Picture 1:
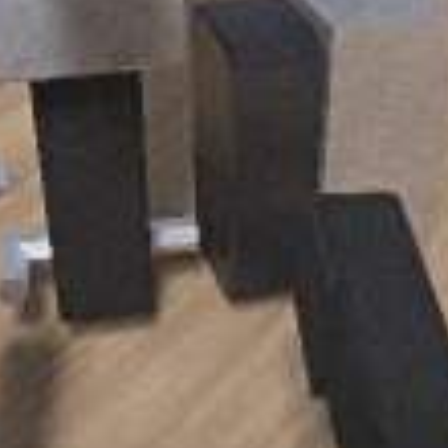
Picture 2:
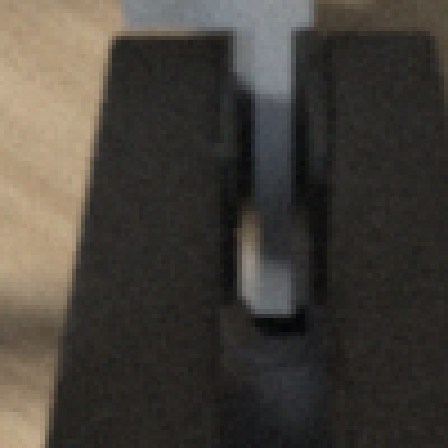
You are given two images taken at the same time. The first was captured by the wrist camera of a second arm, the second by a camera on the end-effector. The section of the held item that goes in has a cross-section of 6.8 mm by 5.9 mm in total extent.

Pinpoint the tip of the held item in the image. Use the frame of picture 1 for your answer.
[197, 232]

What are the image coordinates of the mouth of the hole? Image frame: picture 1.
[209, 229]

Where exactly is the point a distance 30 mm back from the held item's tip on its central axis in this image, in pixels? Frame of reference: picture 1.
[48, 247]

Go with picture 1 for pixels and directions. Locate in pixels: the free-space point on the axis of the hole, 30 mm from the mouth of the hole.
[62, 255]

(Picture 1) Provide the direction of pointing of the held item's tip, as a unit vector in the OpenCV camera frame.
[0.99, -0.10, 0.05]

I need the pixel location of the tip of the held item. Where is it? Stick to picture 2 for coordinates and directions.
[274, 297]

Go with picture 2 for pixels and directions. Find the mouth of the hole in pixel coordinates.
[283, 313]

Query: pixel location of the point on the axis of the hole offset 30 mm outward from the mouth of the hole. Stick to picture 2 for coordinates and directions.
[244, 85]

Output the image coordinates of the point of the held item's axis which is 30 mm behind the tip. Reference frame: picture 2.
[273, 61]

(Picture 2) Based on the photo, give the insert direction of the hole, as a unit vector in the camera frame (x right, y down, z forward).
[0.13, 0.79, 0.60]

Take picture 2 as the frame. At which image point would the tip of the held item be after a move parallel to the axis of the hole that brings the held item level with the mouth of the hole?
[277, 314]

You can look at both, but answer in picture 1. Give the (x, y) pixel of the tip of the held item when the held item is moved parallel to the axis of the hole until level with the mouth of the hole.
[209, 230]

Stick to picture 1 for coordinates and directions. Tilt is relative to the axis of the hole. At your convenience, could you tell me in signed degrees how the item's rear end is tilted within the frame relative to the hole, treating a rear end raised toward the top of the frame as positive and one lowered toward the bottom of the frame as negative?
+4°

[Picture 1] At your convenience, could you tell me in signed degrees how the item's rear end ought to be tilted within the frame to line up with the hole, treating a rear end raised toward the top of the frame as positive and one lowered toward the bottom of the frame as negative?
-4°

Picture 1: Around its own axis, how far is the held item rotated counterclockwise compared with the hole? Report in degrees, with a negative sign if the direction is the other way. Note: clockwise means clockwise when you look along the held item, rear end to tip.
0

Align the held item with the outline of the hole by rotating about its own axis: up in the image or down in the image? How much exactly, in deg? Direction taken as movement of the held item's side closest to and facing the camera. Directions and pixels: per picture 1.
0°

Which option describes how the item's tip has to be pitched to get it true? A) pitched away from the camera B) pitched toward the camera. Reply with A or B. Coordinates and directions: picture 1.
A

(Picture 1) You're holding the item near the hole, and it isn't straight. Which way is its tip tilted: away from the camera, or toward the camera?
toward

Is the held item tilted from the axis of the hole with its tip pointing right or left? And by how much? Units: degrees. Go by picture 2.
left, 7°

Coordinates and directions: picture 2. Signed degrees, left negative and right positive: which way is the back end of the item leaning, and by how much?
+7°

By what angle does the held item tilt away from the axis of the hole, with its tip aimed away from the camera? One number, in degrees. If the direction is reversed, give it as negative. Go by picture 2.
1

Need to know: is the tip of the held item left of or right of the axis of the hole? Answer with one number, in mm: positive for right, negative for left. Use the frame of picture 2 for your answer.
-0.7
